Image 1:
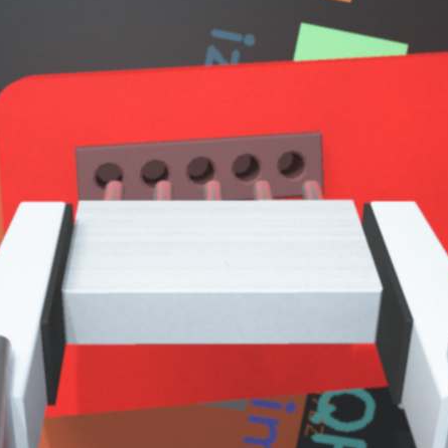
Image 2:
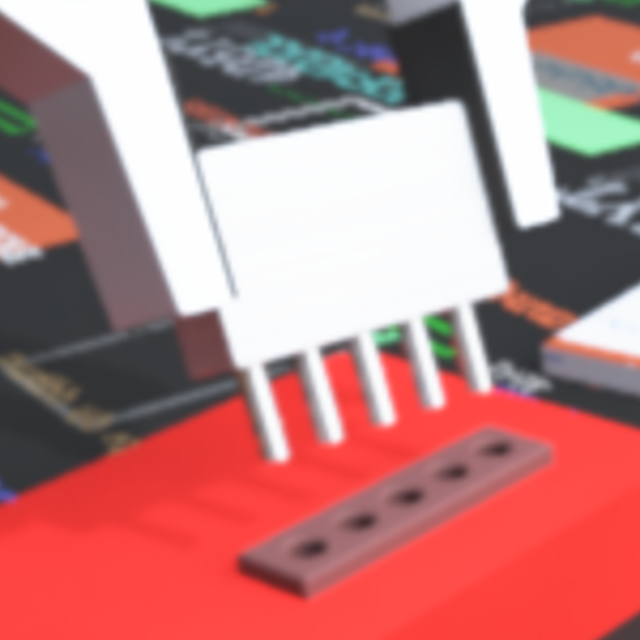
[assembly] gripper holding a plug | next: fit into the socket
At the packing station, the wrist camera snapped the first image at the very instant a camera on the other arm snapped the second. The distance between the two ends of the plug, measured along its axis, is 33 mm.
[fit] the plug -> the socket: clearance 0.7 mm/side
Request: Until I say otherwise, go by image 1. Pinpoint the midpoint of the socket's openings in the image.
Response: (201, 172)
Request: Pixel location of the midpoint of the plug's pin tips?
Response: (213, 188)
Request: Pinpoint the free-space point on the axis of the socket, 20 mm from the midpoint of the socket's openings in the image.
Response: (216, 192)
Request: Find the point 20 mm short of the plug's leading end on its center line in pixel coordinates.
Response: (218, 261)
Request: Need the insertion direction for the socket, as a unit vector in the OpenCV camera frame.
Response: [-0.10, -0.10, 0.99]
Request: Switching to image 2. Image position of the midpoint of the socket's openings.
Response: (402, 495)
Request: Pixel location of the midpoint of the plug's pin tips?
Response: (382, 423)
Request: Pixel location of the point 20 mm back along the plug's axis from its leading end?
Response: (334, 250)
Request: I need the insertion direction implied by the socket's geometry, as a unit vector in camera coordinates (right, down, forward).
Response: [0.04, 0.83, 0.55]
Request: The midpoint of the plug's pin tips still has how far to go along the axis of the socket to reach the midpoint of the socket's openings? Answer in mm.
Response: 9.0 mm
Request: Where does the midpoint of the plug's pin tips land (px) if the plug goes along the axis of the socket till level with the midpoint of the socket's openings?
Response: (389, 494)
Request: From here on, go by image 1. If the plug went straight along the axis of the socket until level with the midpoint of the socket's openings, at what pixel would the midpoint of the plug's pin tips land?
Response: (206, 180)
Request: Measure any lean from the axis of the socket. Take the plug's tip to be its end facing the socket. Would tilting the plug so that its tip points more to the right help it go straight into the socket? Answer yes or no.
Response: no
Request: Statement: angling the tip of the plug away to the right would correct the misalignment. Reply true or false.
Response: false
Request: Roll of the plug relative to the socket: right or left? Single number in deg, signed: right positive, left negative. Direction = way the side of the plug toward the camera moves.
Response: 2
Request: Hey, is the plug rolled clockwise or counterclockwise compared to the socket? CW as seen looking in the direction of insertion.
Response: clockwise
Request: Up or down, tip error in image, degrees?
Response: Up 21°
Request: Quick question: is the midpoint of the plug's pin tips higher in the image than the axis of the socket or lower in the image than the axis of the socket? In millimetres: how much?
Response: 1.4 mm lower
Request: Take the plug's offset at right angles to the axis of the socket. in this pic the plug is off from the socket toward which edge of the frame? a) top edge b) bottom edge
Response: b
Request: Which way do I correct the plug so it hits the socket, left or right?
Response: left
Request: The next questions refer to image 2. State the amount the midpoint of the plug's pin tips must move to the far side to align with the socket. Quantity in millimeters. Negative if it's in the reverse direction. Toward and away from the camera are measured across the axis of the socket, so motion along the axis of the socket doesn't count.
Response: -0.4
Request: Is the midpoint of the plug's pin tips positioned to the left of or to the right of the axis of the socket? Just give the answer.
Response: left
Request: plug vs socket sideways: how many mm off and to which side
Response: 1.6 mm, left
